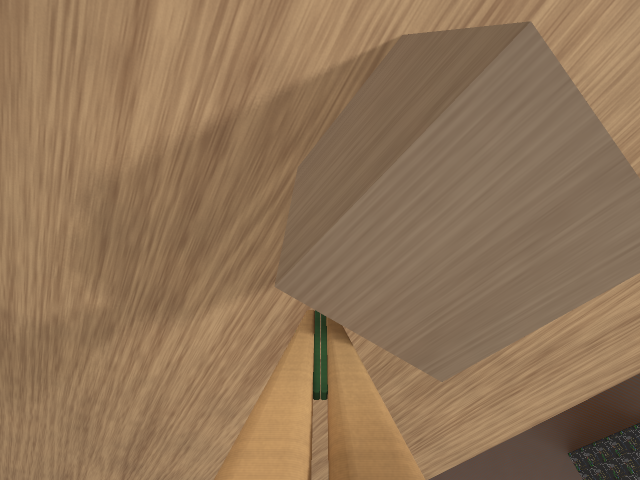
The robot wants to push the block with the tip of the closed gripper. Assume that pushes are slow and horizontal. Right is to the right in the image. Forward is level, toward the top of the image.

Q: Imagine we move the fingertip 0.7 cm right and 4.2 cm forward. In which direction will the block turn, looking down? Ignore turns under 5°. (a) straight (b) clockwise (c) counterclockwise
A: b

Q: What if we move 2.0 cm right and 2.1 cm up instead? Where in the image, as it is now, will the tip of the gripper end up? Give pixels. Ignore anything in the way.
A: (380, 361)

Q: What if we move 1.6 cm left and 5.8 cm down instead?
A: (292, 233)

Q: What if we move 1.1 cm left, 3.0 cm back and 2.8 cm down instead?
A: (299, 312)

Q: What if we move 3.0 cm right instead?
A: (399, 314)
